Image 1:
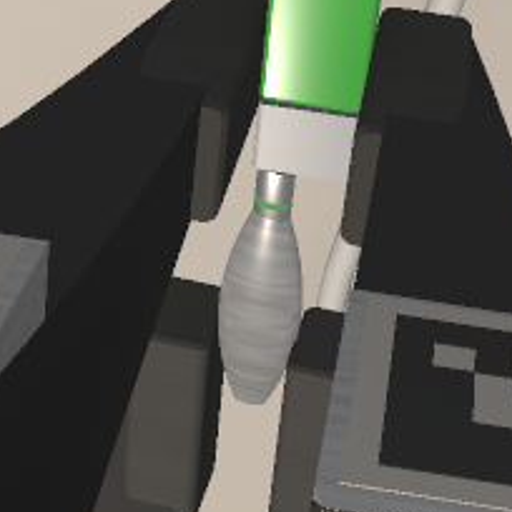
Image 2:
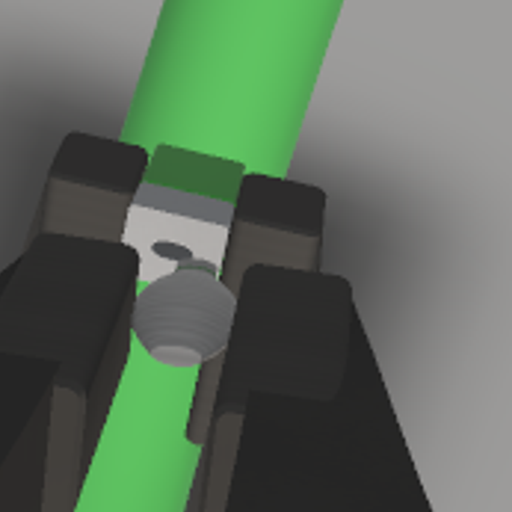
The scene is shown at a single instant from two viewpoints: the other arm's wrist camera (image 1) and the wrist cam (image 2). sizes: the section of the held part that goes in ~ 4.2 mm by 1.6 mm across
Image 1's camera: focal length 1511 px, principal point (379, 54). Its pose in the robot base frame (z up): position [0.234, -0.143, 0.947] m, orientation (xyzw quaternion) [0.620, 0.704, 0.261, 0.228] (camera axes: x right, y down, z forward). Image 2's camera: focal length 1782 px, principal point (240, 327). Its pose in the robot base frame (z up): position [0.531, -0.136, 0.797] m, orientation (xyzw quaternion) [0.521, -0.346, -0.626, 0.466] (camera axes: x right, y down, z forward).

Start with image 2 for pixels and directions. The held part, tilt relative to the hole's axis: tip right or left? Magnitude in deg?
0°
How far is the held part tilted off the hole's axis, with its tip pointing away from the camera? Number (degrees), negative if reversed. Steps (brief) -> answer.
If it were straight, the held part would be seen about 21° from end-on
It's seen about 11° from end-on
Its tail end leans 21 - 11 = 10° toward the camera, so its tip points away from the camera
Answer: 10
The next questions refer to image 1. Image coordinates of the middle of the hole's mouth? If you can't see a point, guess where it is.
(307, 154)
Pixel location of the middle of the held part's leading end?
(277, 169)
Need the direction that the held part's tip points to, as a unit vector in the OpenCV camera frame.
[0.13, -0.75, -0.65]
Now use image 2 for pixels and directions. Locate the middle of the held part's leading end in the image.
(197, 265)
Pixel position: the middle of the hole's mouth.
(171, 251)
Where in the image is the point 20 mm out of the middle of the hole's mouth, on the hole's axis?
(147, 321)
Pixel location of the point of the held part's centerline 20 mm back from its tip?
(188, 304)
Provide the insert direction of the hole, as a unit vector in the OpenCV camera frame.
[0.08, -0.38, 0.92]
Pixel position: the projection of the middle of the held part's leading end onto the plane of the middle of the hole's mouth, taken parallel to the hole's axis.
(199, 257)
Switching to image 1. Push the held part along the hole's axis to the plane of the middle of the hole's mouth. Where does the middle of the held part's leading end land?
(279, 149)
